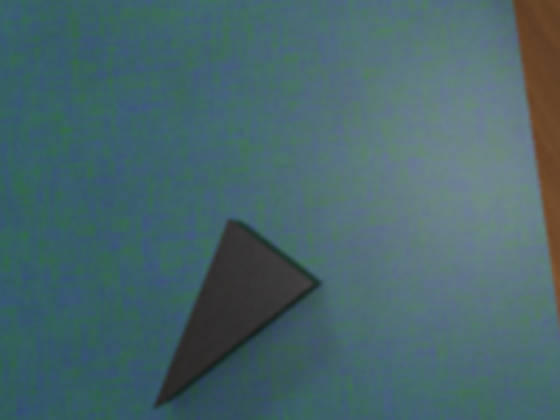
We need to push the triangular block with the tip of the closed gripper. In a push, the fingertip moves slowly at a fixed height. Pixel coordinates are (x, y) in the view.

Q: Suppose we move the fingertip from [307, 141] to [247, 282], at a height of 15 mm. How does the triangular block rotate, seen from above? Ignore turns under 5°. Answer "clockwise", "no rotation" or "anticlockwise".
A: no rotation
